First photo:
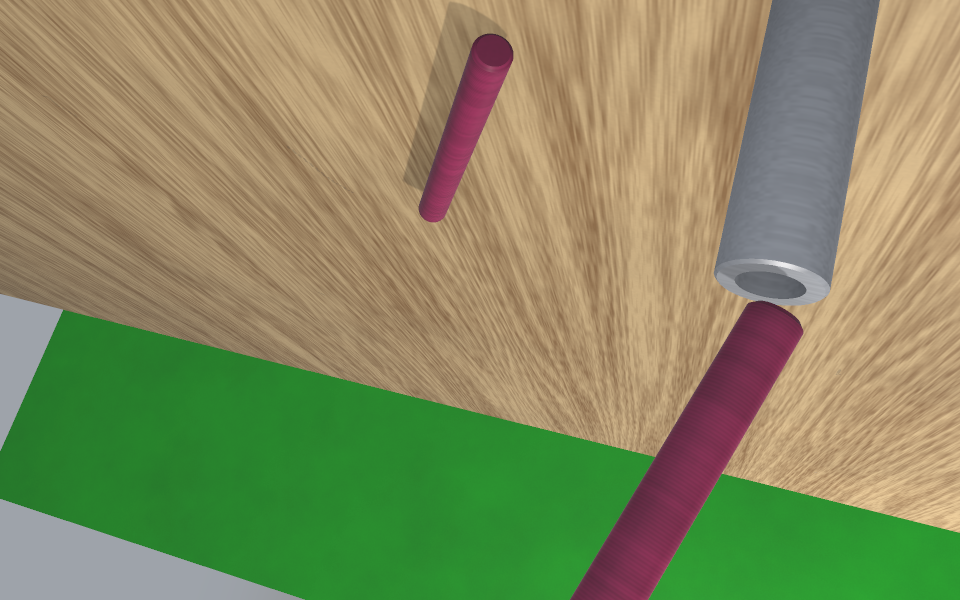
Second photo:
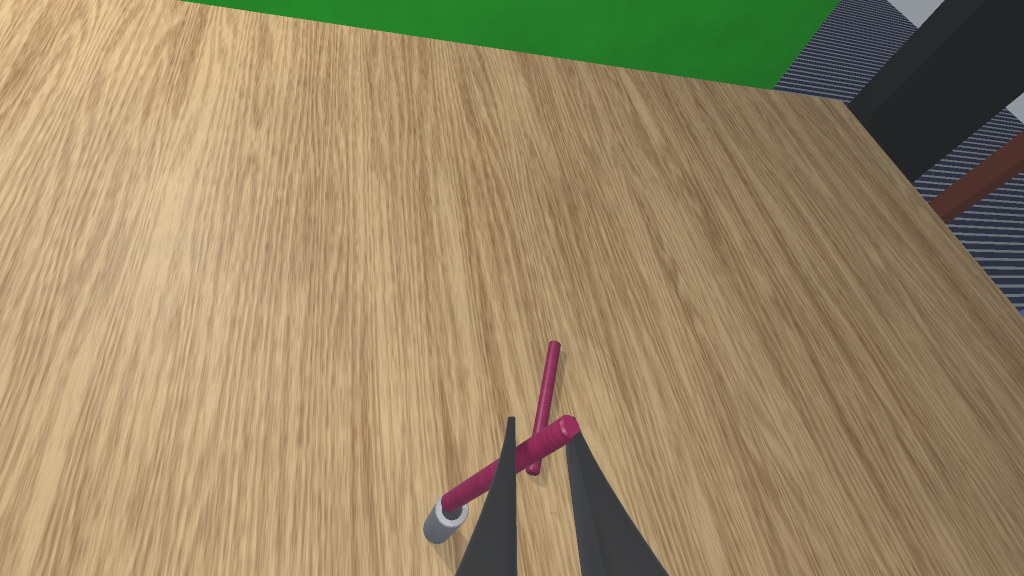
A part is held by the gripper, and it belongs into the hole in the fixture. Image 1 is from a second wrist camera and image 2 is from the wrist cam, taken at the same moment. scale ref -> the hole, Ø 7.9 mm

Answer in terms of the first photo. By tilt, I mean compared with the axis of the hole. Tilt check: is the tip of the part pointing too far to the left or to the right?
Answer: right

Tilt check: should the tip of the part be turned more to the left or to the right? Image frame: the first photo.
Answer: left

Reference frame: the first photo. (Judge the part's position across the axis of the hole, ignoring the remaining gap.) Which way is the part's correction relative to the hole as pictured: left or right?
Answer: Left

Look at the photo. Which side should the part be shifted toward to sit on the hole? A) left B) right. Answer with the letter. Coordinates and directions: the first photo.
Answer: A

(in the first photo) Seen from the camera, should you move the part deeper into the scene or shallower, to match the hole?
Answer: Shallower

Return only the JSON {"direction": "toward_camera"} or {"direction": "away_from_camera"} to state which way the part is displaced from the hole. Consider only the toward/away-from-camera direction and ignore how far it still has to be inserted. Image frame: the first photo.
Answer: {"direction": "away_from_camera"}

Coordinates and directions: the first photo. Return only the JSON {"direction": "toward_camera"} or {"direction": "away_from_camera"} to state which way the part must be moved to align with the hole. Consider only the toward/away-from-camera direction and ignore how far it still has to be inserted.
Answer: {"direction": "toward_camera"}
